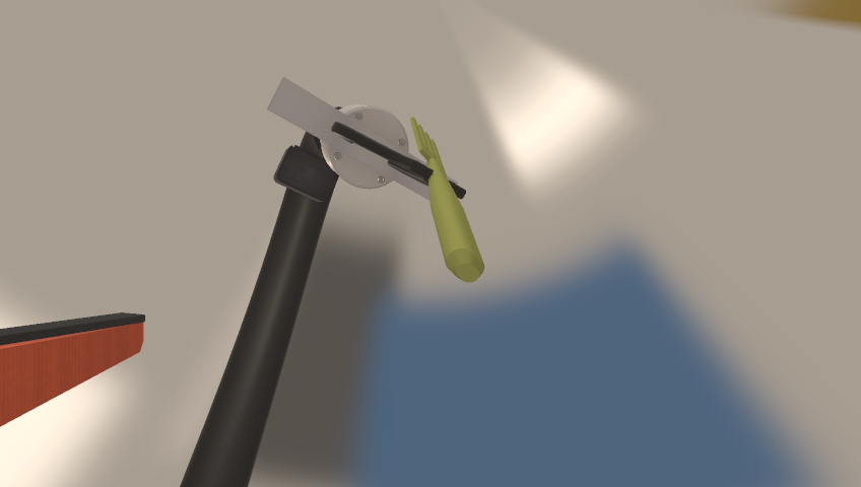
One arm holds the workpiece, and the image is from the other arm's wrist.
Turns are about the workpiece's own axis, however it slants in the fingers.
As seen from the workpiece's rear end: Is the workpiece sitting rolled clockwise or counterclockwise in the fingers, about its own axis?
Counterclockwise

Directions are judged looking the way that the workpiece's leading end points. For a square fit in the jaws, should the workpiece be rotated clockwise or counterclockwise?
Clockwise

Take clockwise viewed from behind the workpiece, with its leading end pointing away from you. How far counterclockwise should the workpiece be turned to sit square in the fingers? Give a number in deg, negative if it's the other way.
-16

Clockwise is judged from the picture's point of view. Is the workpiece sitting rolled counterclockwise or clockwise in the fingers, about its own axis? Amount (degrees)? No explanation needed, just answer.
Clockwise, 16 degrees
